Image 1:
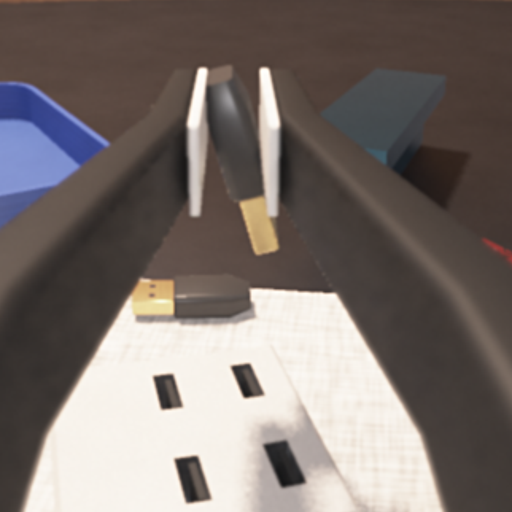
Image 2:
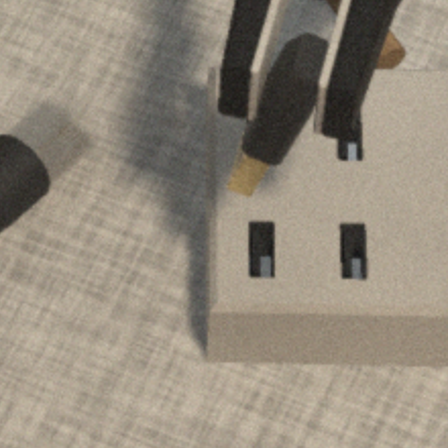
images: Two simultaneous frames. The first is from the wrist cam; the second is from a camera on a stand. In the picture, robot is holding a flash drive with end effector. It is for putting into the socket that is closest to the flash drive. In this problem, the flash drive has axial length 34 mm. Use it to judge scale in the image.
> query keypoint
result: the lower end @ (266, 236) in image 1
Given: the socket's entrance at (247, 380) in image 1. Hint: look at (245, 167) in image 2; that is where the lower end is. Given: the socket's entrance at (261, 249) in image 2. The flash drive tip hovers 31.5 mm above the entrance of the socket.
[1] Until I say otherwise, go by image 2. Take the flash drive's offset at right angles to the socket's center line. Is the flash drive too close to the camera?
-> Yes.
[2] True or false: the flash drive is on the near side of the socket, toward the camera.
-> True
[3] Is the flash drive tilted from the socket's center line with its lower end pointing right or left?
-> left
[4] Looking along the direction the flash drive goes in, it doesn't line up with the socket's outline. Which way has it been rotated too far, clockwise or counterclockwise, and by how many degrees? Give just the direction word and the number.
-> clockwise 14
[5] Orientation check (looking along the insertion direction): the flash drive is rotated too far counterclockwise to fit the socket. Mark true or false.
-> False
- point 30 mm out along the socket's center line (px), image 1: (248, 254)
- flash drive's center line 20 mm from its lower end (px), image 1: (239, 145)
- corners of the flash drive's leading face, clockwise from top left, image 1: (253, 224), (275, 219), (279, 249), (256, 255)
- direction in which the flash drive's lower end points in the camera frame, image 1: [0.26, 0.91, 0.31]
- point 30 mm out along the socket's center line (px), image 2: (270, 155)
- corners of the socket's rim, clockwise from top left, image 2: (248, 220), (274, 221), (275, 278), (248, 277)
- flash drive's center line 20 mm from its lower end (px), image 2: (283, 103)
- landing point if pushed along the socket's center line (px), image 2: (236, 265)
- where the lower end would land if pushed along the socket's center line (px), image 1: (263, 367)
